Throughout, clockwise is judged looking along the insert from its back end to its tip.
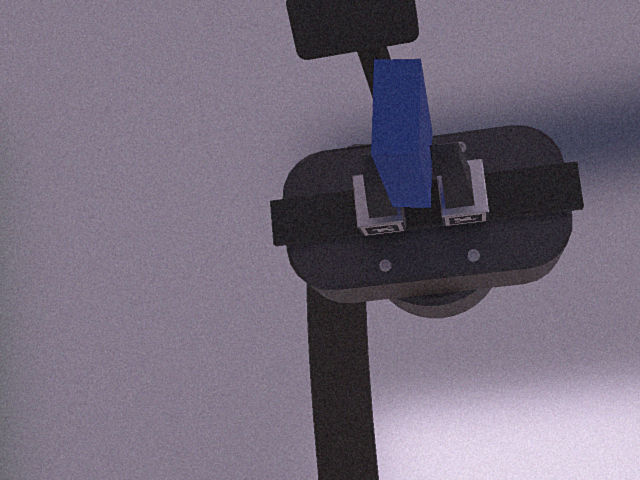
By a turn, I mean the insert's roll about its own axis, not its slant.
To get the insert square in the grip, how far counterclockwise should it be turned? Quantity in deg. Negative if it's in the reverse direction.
-7.6
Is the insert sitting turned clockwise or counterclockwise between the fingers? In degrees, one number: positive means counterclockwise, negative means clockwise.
+7.6
